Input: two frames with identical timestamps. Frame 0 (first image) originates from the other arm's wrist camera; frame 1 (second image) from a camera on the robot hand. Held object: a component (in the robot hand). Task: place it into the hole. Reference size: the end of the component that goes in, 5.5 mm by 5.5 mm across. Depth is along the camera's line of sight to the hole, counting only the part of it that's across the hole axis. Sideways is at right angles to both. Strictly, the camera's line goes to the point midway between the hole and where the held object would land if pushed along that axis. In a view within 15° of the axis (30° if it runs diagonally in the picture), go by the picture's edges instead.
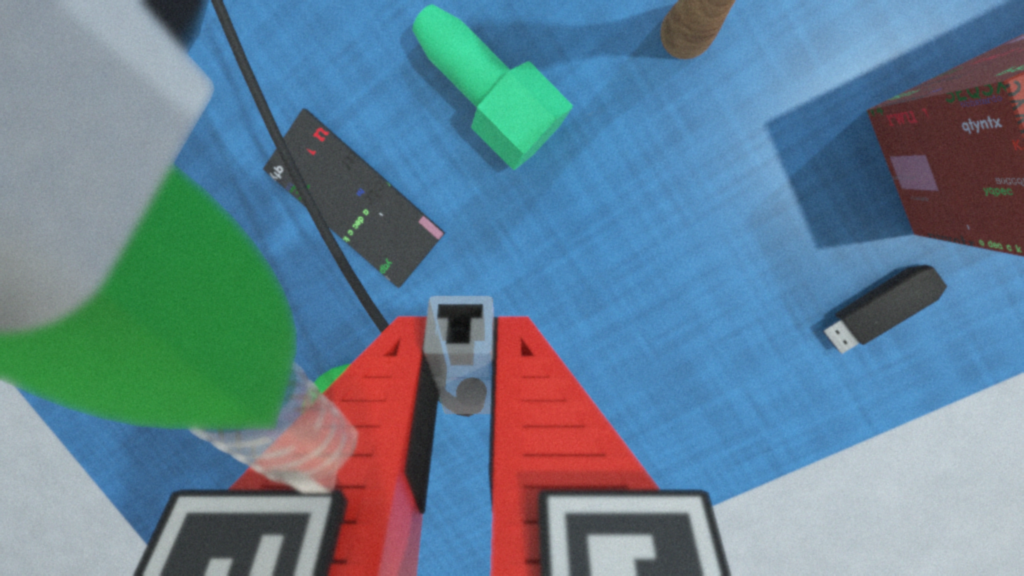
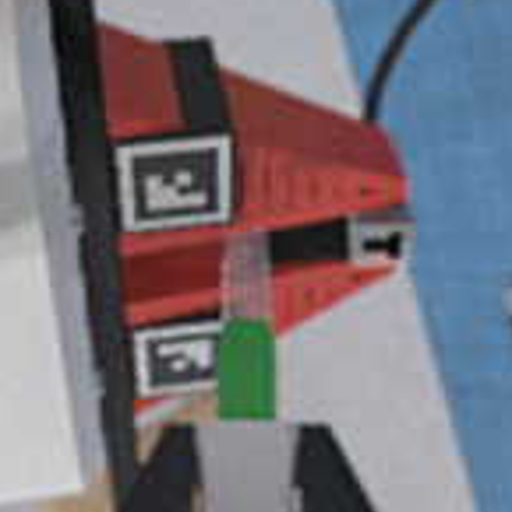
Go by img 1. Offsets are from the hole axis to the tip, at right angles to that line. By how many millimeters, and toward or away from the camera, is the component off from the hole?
13.3 mm toward the camera.
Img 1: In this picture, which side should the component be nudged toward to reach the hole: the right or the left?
It should be nudged toward the right.
